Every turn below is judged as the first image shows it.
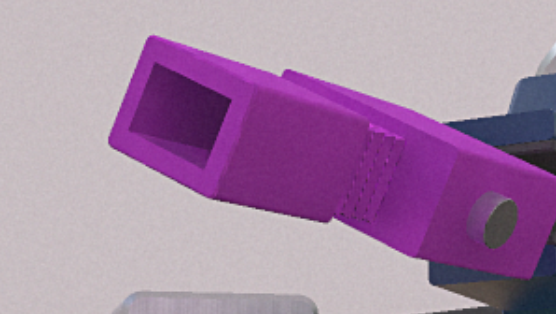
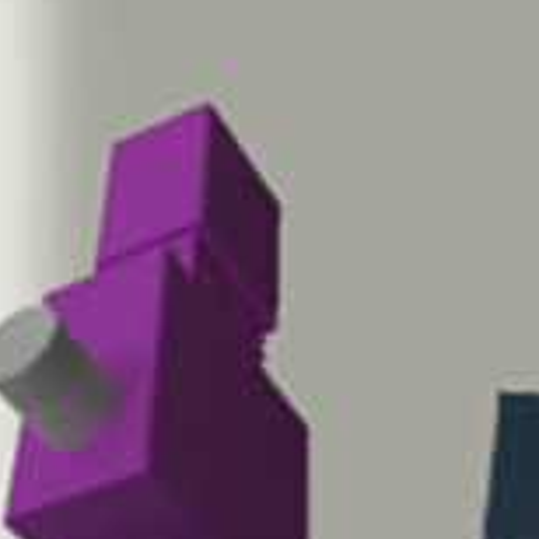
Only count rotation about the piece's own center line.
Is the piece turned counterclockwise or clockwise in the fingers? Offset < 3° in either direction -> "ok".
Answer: Clockwise
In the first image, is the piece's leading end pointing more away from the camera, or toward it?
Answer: Toward
